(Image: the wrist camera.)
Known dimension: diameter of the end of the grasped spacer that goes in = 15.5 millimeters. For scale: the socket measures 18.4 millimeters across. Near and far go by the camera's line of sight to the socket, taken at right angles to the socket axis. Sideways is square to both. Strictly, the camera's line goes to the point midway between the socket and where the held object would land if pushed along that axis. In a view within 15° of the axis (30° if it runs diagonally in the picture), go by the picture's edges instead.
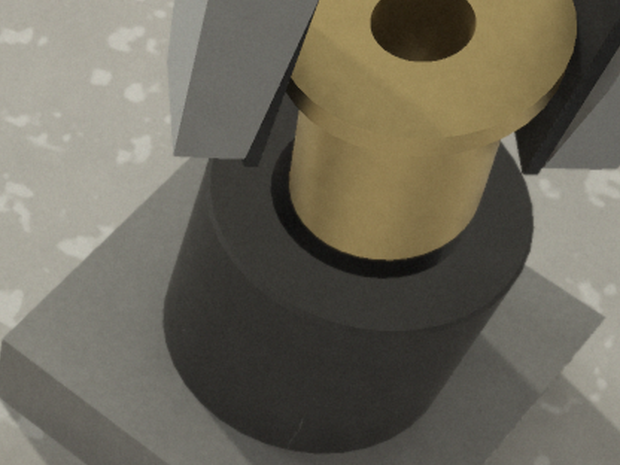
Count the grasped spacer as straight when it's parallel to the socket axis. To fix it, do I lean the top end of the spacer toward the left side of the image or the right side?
Right side

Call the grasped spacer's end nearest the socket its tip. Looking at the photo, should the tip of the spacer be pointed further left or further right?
It should be pointed further left.

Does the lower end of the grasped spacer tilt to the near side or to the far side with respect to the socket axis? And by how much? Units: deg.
5 degrees to the far side

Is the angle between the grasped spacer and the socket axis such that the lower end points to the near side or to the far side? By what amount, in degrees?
5 degrees to the far side

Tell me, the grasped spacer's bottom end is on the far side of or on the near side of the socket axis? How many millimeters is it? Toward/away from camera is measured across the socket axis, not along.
8.5 mm to the near side

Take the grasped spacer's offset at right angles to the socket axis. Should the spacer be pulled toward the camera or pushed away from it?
pushed
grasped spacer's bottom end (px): (384, 182)
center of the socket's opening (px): (369, 196)
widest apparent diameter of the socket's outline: 202 px
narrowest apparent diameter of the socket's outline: 155 px
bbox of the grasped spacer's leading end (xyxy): [289, 108, 481, 259]
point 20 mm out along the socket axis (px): (446, 39)
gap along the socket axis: 11.7 mm
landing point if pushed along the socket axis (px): (343, 265)
